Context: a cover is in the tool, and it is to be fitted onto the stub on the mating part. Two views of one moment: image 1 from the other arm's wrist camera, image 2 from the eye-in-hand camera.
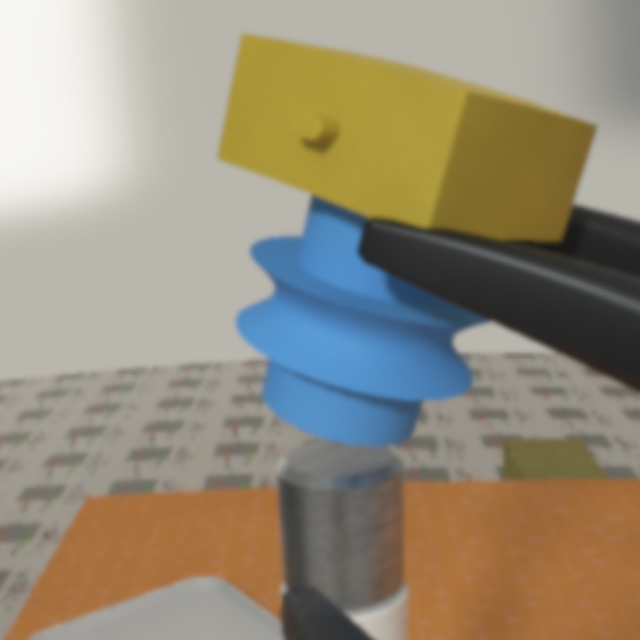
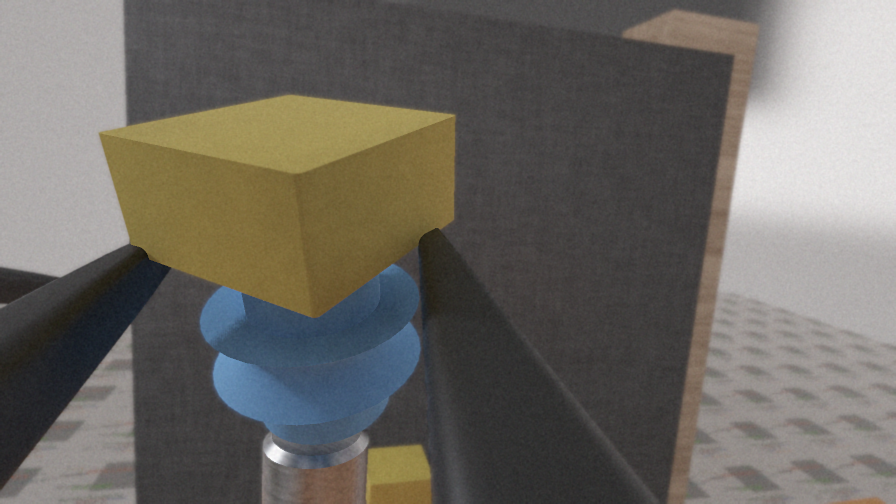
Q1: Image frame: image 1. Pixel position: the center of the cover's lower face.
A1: (338, 408)
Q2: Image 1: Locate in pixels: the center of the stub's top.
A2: (339, 456)
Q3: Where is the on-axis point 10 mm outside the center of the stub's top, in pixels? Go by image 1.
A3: (337, 408)
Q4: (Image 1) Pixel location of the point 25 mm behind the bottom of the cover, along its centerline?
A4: (370, 291)
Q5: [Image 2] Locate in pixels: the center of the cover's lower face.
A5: (326, 396)
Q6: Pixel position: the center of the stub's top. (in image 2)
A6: (317, 431)
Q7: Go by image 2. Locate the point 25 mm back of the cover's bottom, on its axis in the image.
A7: (316, 311)
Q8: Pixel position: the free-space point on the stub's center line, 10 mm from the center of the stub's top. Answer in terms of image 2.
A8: (318, 393)
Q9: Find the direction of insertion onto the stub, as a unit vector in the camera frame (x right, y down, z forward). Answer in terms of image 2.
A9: [-0.07, 0.99, 0.15]
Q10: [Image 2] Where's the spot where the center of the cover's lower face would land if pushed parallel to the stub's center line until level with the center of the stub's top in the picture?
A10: (325, 431)
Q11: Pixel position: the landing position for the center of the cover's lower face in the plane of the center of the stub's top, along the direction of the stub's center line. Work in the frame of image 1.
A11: (340, 452)
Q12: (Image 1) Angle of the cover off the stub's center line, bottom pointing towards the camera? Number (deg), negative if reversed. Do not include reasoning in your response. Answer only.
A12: -7
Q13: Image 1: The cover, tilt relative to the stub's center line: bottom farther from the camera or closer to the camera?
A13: Farther
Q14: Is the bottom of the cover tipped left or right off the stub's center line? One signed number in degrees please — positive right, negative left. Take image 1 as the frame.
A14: -16
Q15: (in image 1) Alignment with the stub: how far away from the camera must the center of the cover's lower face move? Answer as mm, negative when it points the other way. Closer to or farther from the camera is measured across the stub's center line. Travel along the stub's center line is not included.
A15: -1.9
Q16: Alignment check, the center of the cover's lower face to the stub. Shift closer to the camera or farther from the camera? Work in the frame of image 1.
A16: Closer
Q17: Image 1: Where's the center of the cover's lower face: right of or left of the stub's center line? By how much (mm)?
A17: 0.3 mm right
